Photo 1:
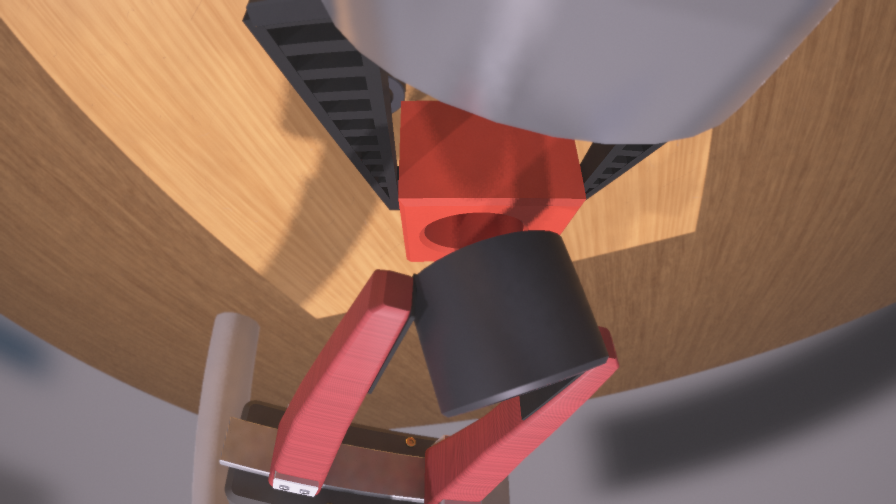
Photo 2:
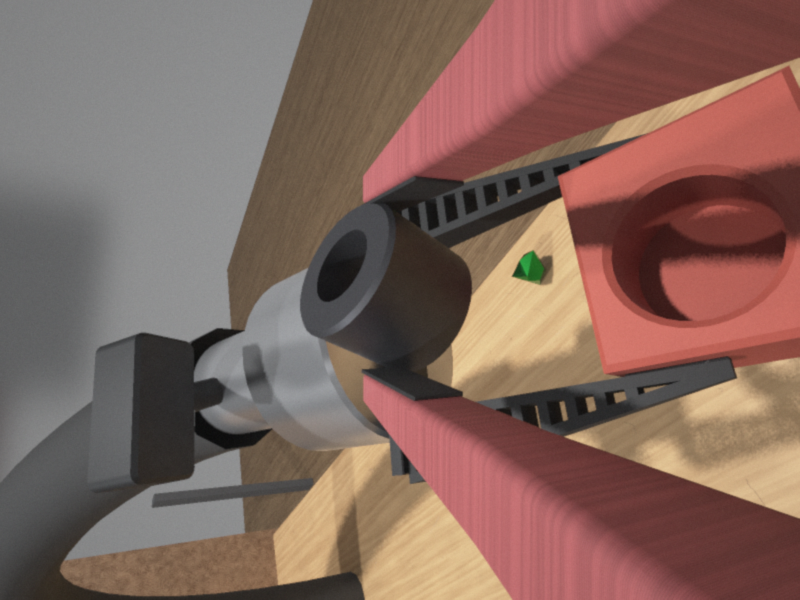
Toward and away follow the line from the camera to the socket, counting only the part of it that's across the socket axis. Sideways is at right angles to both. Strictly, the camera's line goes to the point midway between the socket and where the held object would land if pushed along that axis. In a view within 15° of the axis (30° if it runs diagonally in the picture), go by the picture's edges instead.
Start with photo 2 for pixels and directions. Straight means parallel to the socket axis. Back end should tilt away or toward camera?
toward
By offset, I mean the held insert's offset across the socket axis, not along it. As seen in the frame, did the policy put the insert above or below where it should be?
Below
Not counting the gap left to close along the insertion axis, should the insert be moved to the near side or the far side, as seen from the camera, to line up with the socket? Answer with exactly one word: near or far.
near
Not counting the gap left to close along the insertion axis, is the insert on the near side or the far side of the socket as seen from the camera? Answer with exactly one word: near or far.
far
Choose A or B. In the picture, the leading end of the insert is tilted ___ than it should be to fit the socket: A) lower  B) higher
A
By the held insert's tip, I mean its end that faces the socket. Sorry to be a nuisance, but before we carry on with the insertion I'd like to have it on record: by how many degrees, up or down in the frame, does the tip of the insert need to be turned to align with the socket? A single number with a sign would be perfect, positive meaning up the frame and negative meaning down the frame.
+9.1°
